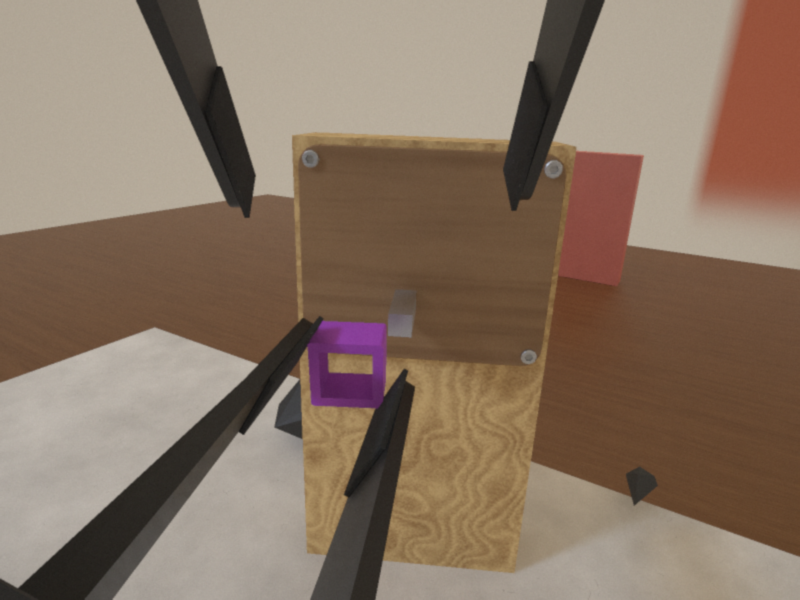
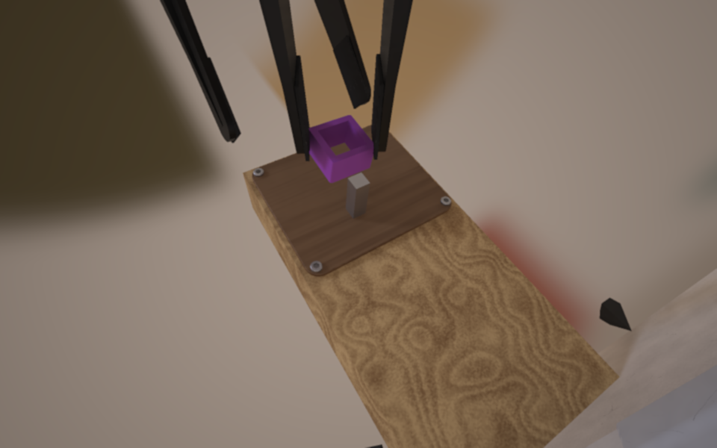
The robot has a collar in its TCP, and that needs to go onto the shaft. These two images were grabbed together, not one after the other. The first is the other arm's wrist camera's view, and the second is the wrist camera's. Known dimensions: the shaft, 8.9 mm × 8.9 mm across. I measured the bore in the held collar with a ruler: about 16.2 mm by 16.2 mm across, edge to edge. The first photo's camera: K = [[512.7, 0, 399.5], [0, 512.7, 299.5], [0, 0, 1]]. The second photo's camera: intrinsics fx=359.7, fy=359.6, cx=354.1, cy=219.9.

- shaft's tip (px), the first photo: (400, 325)
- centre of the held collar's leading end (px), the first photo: (352, 352)
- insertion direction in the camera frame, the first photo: [0.08, -0.34, 0.94]
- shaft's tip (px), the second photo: (358, 180)
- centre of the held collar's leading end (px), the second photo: (339, 159)
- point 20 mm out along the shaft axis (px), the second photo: (361, 154)
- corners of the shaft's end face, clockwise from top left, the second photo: (347, 178), (361, 172), (370, 183), (356, 189)
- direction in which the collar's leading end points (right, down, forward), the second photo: [-0.14, 0.52, 0.84]
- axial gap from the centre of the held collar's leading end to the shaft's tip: 24 mm
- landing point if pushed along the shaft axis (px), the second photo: (337, 190)
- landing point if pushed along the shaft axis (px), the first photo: (363, 324)

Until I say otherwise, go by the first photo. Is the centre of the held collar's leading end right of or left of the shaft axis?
left

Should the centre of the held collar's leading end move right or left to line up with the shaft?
right

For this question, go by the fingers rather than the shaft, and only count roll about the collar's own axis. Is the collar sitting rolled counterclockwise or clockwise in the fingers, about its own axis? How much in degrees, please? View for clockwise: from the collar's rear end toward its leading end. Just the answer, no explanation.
counterclockwise, 30 degrees

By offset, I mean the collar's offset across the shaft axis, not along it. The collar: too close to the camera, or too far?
Too far

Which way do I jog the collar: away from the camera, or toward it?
toward

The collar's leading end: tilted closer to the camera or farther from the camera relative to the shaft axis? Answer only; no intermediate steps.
closer

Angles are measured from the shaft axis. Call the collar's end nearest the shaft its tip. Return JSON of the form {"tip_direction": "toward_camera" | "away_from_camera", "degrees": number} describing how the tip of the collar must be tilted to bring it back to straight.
{"tip_direction": "away_from_camera", "degrees": 4}

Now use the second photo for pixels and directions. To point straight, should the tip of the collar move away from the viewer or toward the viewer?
toward

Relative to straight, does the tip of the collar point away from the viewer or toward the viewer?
away
